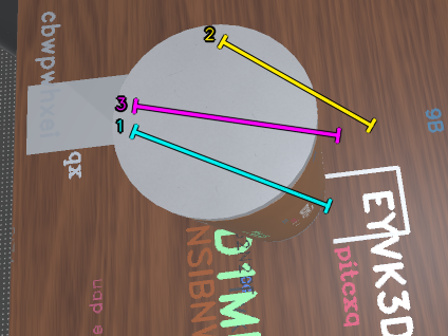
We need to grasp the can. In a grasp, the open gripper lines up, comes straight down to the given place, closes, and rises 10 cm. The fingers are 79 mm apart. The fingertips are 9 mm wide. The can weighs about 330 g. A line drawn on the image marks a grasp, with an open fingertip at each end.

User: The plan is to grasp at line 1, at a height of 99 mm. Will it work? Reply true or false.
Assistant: true
